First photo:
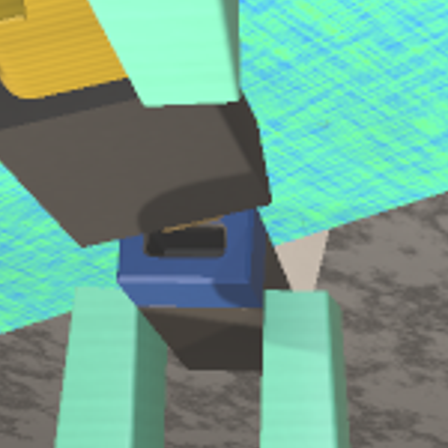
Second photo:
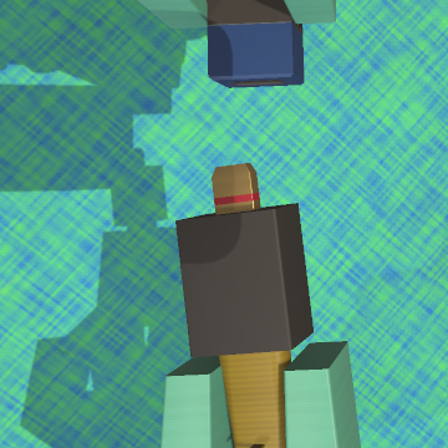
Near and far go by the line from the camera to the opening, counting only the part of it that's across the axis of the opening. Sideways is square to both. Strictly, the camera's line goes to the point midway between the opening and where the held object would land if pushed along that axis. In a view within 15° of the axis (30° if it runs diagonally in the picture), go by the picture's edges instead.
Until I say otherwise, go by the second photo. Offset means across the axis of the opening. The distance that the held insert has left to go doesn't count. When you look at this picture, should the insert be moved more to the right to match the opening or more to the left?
right
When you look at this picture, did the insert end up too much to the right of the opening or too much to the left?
left
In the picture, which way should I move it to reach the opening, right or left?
right
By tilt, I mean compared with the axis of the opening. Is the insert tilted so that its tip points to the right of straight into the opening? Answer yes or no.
no
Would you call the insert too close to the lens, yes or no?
Yes
